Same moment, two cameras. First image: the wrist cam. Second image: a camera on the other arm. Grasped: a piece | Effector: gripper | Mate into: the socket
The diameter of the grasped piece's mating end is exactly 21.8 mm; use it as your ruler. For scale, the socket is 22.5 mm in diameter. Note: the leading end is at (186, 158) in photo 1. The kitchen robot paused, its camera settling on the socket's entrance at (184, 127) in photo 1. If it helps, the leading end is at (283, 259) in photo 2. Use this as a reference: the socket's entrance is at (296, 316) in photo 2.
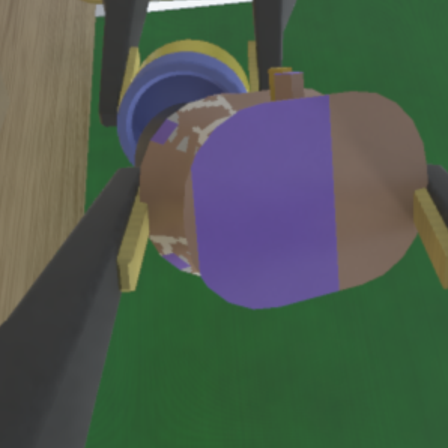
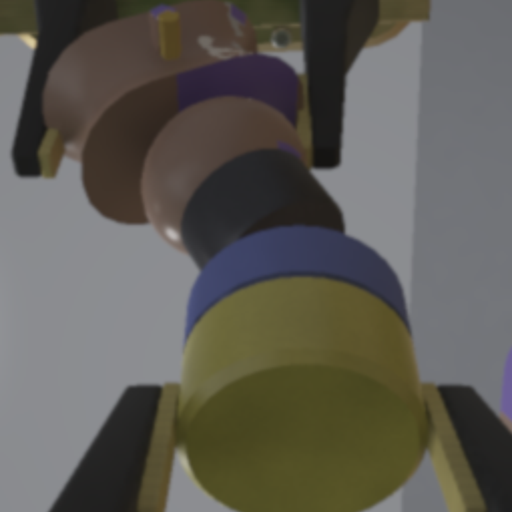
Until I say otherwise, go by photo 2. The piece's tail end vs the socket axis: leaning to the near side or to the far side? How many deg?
Near side, 13°

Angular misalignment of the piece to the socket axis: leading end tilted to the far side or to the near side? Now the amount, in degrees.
Far side, 13°

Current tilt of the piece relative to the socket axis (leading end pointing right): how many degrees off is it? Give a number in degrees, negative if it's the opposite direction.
27

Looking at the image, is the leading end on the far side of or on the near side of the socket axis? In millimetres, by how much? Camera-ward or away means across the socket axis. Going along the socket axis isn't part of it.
Far side, 1.4 mm

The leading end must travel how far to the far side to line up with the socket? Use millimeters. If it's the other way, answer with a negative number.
-1.4

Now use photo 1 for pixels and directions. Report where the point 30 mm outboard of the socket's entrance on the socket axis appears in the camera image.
(172, 181)

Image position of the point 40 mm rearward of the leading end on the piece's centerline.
(297, 192)

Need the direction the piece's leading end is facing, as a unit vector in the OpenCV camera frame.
[-0.46, -0.11, 0.88]

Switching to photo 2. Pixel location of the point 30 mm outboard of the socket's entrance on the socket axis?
(290, 193)

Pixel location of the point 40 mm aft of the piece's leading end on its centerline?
(167, 102)

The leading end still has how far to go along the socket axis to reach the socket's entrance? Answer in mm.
14.9 mm

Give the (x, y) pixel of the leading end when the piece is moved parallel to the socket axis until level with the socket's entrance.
(285, 325)

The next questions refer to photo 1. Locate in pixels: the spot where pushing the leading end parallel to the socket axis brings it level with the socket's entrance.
(191, 134)
